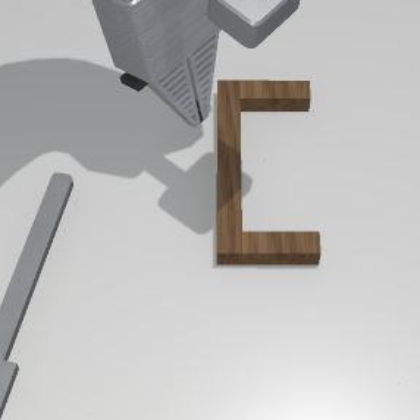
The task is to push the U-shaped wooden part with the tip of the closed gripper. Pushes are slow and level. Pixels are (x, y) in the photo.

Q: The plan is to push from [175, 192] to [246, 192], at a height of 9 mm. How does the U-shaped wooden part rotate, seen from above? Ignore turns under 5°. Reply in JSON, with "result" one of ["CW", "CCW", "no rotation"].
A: {"result": "CCW"}
